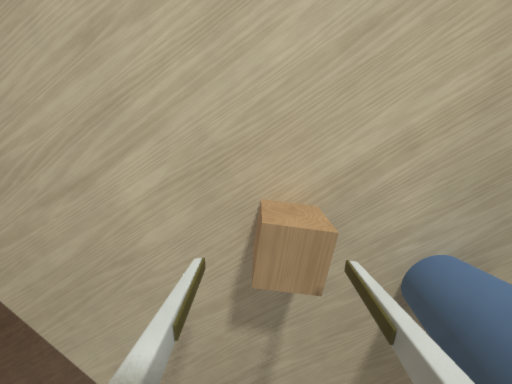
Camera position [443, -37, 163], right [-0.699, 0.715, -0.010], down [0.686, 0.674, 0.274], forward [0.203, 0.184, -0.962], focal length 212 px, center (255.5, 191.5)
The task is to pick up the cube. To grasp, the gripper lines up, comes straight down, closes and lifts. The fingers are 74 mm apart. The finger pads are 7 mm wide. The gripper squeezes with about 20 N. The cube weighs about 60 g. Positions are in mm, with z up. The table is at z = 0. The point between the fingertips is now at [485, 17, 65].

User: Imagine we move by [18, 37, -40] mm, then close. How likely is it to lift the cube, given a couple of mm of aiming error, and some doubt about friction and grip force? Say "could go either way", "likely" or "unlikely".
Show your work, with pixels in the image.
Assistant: Open fingertips: [239, 276] and [337, 278]
Their height above the table: 25 mm
Way in: clear.
The fingers overlap it by 21 mm from their tips.
They meet a corner or a slope.
That's too steep for friction to hold.
Answer: unlikely

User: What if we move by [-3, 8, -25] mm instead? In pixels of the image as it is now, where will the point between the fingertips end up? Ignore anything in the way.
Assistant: [283, 245]

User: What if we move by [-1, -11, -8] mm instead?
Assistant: [261, 241]

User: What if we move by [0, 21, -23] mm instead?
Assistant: [294, 262]

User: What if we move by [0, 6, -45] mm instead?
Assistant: [276, 232]

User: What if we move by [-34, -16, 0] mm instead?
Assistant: [302, 200]

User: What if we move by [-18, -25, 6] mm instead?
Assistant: [266, 215]

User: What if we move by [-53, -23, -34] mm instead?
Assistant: [306, 154]
